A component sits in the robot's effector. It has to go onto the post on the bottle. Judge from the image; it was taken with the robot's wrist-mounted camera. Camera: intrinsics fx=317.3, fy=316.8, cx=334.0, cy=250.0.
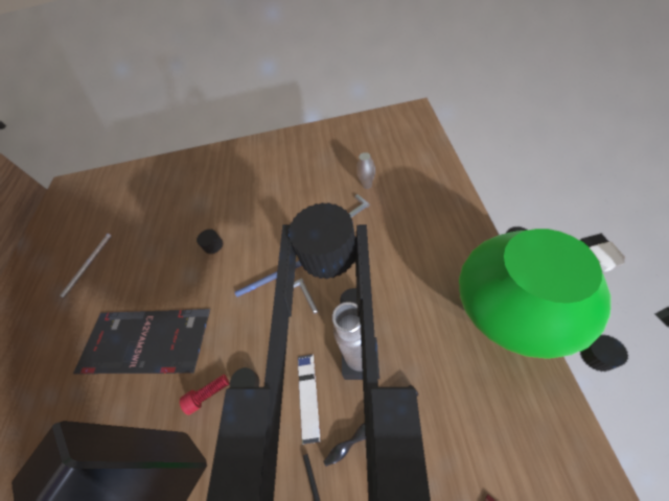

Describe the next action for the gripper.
It's lined up and straight, so push it straight on.
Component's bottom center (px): [328, 252]
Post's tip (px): [347, 316]
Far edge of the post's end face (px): [343, 303]
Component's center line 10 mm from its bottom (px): [324, 240]
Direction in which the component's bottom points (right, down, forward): [0.15, 0.54, 0.83]
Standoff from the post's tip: 77 mm
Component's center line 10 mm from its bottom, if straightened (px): [324, 240]
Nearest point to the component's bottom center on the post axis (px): [328, 252]
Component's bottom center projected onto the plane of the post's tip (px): [347, 316]
